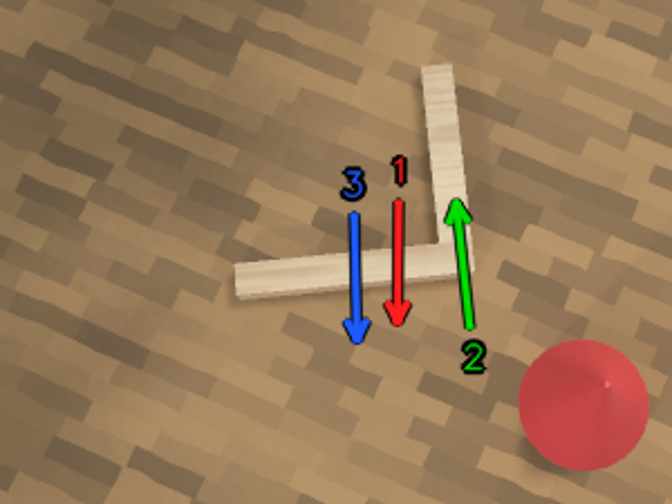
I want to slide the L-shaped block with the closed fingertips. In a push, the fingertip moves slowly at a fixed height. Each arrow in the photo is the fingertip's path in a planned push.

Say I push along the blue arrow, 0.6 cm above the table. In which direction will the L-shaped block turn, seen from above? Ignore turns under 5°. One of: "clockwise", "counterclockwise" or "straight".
counterclockwise
